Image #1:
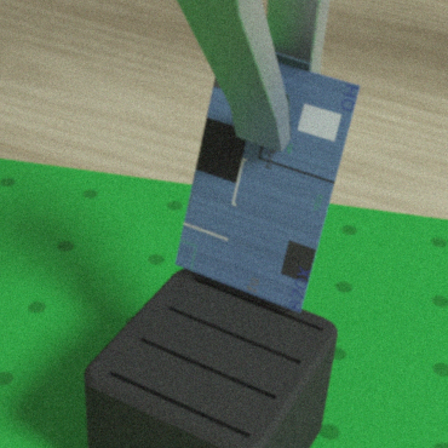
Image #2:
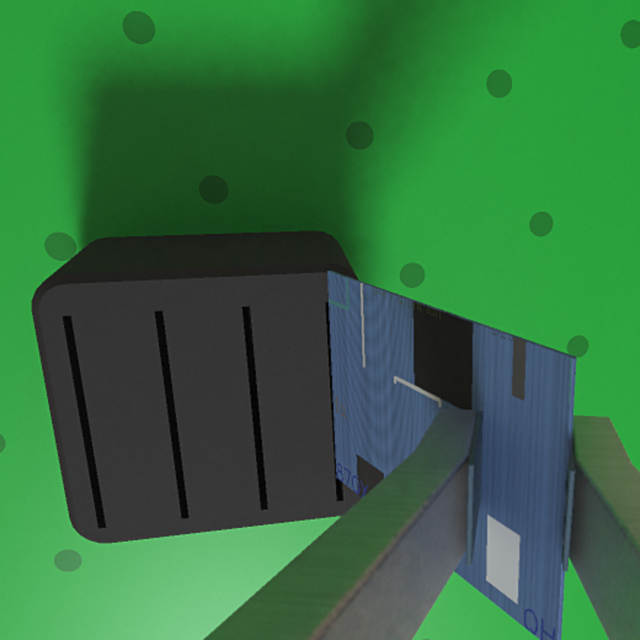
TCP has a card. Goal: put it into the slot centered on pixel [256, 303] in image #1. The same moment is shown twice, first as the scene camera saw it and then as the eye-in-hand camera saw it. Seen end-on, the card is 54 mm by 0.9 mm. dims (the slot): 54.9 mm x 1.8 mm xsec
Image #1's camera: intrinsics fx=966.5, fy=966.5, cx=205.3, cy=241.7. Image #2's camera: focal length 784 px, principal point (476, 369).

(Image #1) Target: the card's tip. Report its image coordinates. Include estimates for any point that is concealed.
(236, 288)
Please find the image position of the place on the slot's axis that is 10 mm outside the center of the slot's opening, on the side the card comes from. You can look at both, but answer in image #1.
(258, 283)
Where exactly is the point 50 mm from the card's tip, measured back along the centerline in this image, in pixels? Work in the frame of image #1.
(265, 162)
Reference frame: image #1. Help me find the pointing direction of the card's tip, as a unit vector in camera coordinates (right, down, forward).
[-0.21, 0.93, 0.32]
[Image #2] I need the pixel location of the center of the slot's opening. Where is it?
(334, 405)
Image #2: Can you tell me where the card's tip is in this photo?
(333, 378)
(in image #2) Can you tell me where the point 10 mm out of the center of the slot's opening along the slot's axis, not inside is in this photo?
(338, 420)
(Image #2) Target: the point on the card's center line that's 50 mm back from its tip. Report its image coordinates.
(445, 443)
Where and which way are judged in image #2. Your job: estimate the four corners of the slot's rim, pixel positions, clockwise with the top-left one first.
(325, 304), (332, 303), (343, 499), (336, 499)
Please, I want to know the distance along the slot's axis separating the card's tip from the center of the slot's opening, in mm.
4 mm
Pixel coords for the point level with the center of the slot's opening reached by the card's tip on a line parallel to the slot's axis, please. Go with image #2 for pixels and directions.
(332, 373)
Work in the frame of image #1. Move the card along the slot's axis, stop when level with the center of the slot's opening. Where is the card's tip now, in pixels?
(235, 295)
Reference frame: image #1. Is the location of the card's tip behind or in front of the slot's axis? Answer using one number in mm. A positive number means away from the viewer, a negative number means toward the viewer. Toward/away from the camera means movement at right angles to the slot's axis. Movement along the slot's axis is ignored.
3
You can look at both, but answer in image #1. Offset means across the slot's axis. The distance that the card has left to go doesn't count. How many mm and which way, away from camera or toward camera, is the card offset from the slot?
3 mm away from the camera.
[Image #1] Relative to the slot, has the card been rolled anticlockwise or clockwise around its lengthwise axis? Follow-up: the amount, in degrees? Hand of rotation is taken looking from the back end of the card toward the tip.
clockwise, 1 degree
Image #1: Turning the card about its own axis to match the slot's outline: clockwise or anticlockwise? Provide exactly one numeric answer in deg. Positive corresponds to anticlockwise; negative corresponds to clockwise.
1
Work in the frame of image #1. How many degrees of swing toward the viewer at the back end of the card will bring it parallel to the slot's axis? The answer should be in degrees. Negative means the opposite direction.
20
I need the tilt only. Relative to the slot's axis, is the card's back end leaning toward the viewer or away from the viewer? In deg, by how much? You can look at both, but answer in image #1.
away, 20 degrees
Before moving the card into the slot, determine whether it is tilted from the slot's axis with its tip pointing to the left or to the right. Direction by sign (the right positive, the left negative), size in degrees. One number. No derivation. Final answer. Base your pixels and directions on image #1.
-8
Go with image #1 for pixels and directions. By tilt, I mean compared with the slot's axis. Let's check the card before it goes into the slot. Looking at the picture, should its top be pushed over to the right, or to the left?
Left
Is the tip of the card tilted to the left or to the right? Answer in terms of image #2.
The tip is tilted to the left.
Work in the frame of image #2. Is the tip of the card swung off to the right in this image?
No.
